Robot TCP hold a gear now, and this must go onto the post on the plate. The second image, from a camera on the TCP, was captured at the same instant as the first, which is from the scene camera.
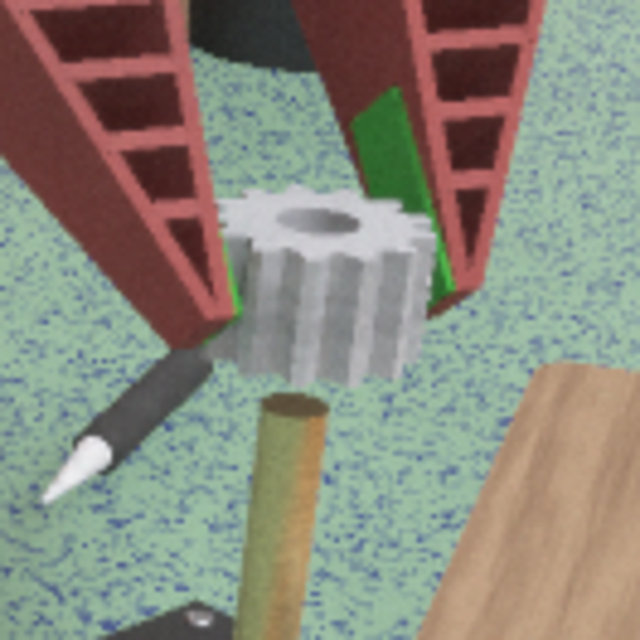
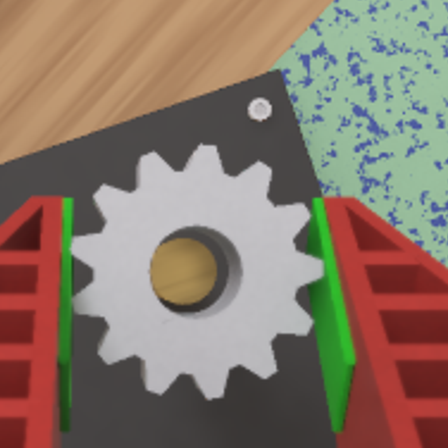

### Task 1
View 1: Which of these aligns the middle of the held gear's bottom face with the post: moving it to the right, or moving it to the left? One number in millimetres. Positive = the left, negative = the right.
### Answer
0
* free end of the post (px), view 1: (294, 405)
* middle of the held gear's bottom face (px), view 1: (303, 344)
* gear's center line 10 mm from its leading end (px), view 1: (312, 264)
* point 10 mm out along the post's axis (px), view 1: (304, 326)
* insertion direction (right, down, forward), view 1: [-0.01, 0.88, 0.47]
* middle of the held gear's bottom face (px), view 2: (186, 271)
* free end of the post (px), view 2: (183, 271)
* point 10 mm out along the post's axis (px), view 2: (189, 271)
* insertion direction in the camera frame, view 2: [0.00, -0.01, 1.00]
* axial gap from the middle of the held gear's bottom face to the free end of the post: 8 mm
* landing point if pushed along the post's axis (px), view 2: (182, 271)
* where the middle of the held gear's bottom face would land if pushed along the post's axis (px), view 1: (295, 404)

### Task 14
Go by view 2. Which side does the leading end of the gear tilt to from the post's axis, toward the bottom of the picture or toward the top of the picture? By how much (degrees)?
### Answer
0 degrees
